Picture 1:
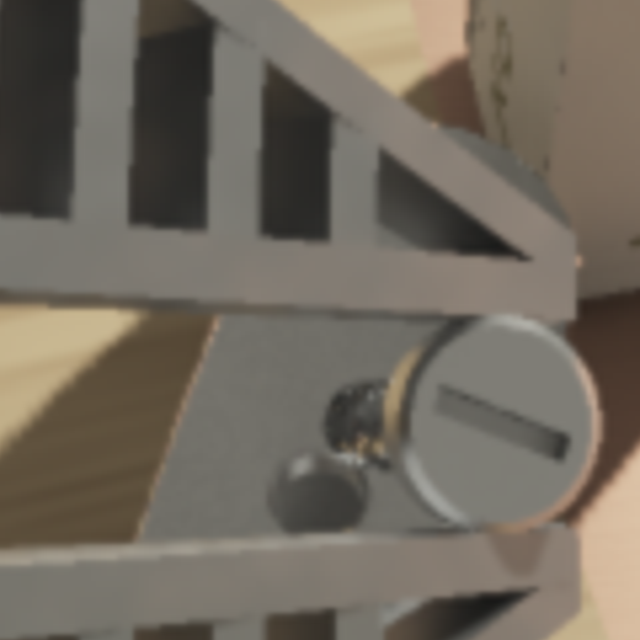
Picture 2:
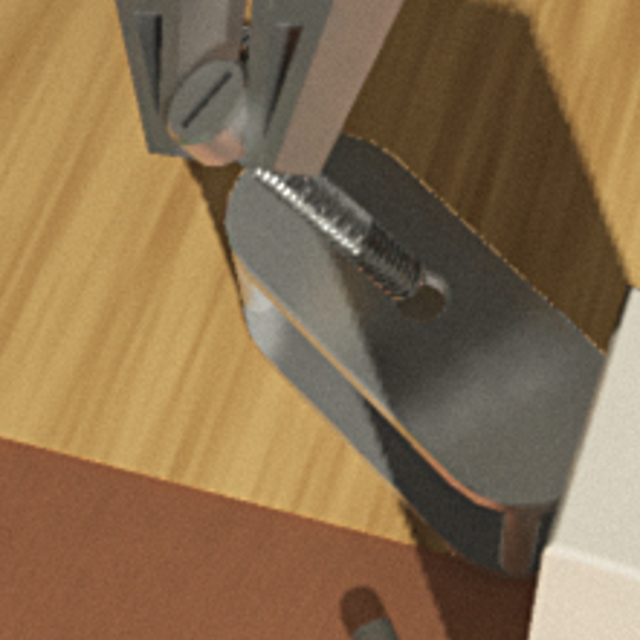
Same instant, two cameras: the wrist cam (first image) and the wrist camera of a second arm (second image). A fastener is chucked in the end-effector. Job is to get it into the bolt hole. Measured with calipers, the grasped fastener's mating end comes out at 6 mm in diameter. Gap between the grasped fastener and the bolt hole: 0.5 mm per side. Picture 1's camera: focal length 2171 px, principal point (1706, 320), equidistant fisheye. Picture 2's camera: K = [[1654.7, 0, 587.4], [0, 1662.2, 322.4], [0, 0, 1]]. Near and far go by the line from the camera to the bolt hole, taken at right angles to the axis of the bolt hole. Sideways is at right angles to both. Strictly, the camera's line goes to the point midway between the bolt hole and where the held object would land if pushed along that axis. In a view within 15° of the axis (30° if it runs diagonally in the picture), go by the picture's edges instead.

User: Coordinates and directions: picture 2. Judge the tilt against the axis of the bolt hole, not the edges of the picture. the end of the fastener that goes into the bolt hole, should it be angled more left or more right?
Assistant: left
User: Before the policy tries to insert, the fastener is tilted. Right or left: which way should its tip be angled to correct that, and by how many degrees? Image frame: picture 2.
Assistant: Left, 31 degrees
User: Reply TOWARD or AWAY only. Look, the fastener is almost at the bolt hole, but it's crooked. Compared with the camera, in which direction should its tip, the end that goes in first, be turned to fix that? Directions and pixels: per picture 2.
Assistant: AWAY
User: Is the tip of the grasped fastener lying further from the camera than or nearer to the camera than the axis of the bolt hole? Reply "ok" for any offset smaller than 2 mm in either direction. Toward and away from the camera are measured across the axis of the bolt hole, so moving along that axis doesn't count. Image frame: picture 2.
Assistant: Nearer
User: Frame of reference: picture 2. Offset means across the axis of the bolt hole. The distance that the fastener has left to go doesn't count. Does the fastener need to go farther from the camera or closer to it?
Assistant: Farther from the camera, by 3 mm.
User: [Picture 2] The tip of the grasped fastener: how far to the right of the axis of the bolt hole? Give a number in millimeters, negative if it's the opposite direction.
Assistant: -2
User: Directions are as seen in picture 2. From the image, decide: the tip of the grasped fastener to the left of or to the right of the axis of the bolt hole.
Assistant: Left
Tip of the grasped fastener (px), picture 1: (362, 425)
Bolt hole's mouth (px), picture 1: (318, 493)
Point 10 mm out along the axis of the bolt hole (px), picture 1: (313, 424)
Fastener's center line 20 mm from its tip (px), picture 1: (419, 425)
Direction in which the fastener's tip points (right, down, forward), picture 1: [-0.72, 0.04, 0.69]
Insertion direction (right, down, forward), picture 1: [-0.49, 0.54, 0.69]
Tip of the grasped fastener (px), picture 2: (406, 281)
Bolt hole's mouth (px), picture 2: (421, 295)
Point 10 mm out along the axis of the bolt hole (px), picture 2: (420, 259)
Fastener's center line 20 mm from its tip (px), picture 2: (317, 200)
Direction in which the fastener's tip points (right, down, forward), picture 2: [0.45, 0.46, 0.76]
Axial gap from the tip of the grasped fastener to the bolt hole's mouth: 10 mm
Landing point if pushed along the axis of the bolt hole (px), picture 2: (408, 316)
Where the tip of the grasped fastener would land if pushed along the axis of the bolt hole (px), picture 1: (364, 492)
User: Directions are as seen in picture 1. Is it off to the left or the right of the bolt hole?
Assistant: right
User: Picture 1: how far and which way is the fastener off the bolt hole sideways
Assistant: 4 mm right
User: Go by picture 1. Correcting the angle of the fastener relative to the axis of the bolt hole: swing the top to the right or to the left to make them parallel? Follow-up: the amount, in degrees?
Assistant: 10 deg left
